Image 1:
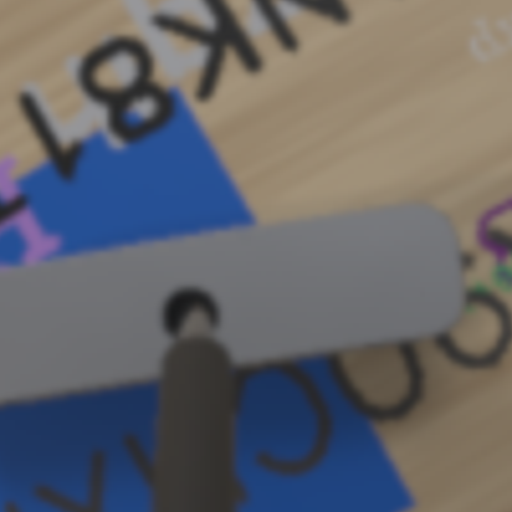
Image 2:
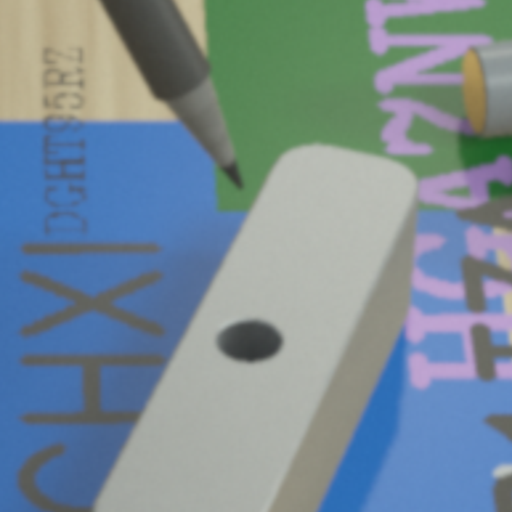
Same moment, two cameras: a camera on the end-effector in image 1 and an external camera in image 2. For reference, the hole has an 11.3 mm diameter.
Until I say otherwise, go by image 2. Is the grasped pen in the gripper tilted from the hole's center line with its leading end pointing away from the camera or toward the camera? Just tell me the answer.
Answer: toward
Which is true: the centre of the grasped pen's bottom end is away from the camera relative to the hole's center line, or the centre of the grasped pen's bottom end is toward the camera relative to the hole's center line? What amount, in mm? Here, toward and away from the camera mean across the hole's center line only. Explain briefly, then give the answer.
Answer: Leading end at [241, 187], hole at [249, 340]
Gap along the axis ≈ 37.6 mm
Pushed straight in, it lands at [234, 358]
Its miss has a component of 19.4 px toward the camera
Scale that way ≈ 3.77 px/mm
Offset = 19.4 / 3.77 = 5.1 mm
Answer: toward, 5.1 mm
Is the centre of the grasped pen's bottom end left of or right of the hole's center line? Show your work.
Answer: Leading end at [241, 187], hole at [249, 340]
Gap along the axis ≈ 37.6 mm
Pushed straight in, it lands at [234, 358]
Its miss has a component of 13.9 px left
Scale that way ≈ 5.78 px/mm
Offset = 13.9 / 5.78 = 2.4 mm
Answer: left
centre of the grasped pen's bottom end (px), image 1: [198, 304]
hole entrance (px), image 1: [190, 316]
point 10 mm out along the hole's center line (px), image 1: [184, 313]
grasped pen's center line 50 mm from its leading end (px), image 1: [194, 467]
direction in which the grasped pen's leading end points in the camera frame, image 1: [0.00, -0.54, 0.84]
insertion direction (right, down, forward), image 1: [0.10, -0.07, 0.99]
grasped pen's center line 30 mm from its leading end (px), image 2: [160, 42]
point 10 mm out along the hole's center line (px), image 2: [251, 295]
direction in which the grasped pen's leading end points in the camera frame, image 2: [0.44, 0.76, 0.47]
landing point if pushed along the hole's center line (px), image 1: [218, 316]
